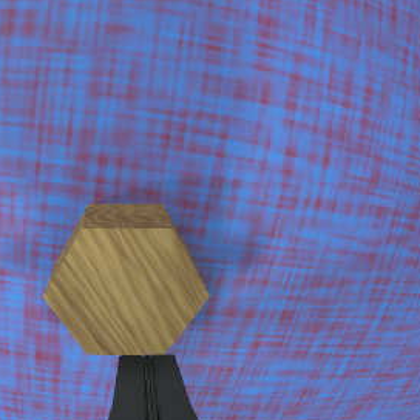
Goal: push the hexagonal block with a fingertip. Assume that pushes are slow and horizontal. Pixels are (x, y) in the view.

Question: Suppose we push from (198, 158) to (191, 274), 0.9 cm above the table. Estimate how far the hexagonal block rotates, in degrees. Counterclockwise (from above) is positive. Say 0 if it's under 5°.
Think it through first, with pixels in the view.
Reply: In the view, it goes mostly down.
The center of mass is at (126, 278). Projected to the push's height, it's at (125, 273).
The push's line passes right of the center of mass.
Pushing down, right of the center of mass, turns it clockwise.
Answer: -37
